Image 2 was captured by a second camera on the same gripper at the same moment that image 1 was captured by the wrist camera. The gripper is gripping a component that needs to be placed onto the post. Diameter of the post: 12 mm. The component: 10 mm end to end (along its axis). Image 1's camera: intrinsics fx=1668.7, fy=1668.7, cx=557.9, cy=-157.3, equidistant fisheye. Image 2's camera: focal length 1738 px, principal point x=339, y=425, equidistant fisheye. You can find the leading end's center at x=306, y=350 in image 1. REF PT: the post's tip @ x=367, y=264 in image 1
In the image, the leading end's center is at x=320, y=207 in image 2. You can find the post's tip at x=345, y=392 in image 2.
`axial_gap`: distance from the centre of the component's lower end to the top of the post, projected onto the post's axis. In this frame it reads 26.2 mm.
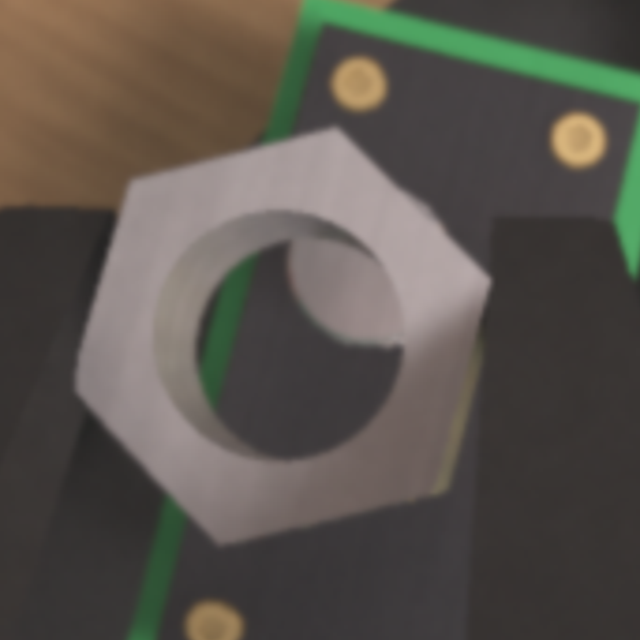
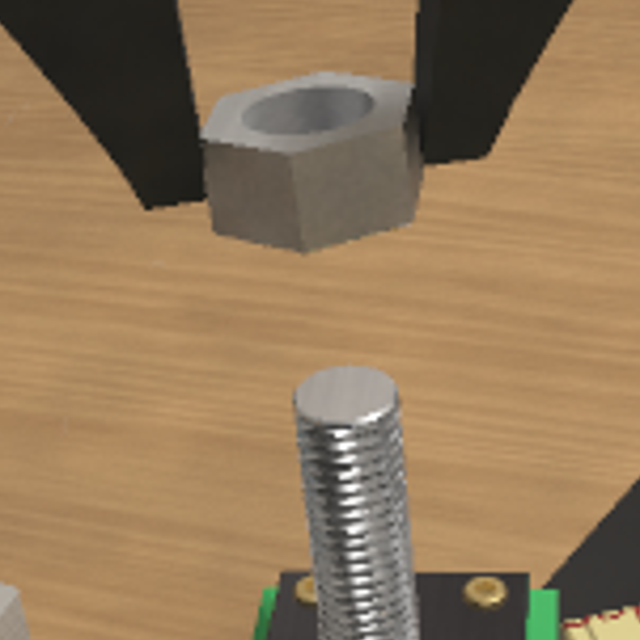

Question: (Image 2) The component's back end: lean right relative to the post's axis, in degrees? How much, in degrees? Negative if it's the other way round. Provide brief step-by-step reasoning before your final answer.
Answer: Leading end at x=320, y=207
10 mm back along its center line: x=307, y=111
If it were straight, that would be at x=311, y=114
The difference has a component of 2.8 px left
At about 10.59 px/mm, that's 2.8 / 10.59 = 0.3 mm
Its back end leans asin(0.3 / 10) = 2° that way, so its leading end points right
Final answer: -2

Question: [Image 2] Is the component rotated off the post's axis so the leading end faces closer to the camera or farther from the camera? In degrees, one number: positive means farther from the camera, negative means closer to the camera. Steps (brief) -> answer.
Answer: Leading end at x=320, y=207
10 mm back along its center line: x=307, y=111
If it were straight, that would be at x=311, y=114
The difference has a component of 3.6 px farther from the camera
At about 4.37 px/mm, that's 3.6 / 4.37 = 0.8 mm
Its back end leans asin(0.8 / 10) = 5° that way, so its leading end points closer to the camera
Final answer: -5

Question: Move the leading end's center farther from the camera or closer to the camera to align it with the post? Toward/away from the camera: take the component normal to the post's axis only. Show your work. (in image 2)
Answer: Leading end at x=320, y=207, post at x=345, y=392
Gap along the axis ≈ 26.2 mm
Pushed straight on, it lands at x=343, y=425
Its miss has a component of 32.3 px closer to the camera
Scale that way ≈ 5.29 px/mm
Offset = 32.3 / 5.29 = 6.1 mm
Final answer: farther

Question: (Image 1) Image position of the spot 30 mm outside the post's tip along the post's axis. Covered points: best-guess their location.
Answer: x=316, y=240

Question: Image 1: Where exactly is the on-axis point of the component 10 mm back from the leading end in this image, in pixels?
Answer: x=277, y=335

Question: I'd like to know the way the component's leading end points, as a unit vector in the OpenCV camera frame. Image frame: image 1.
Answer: [0.00, 0.37, 0.93]

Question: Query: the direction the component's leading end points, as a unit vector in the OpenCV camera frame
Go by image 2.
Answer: [0.12, 0.85, 0.51]

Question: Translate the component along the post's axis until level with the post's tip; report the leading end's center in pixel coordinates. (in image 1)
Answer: x=353, y=347

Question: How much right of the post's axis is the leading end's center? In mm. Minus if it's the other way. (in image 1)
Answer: -0.9

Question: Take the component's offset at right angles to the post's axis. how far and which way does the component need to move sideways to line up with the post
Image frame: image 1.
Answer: 0.9 mm right
